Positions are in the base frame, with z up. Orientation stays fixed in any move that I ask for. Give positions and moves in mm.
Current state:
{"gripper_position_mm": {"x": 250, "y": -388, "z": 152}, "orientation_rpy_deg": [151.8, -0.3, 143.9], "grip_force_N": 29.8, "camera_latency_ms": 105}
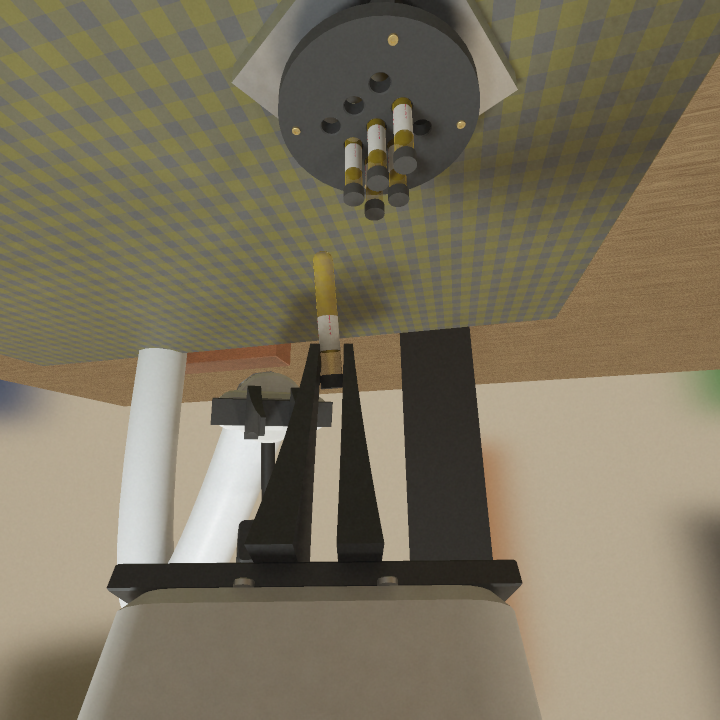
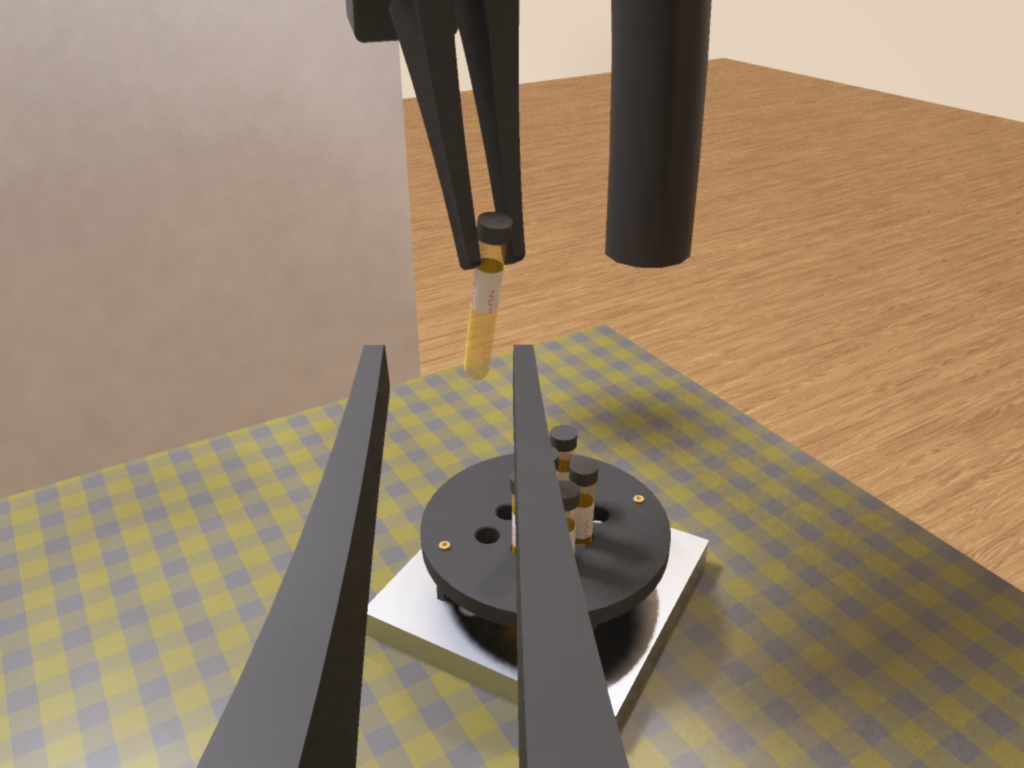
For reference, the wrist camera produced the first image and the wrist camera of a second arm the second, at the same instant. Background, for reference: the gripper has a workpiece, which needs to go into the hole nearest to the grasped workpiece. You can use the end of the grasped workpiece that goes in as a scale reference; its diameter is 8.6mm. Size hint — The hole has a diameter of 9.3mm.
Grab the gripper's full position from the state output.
{"x": 250, "y": -388, "z": 152}
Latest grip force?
29.8 N
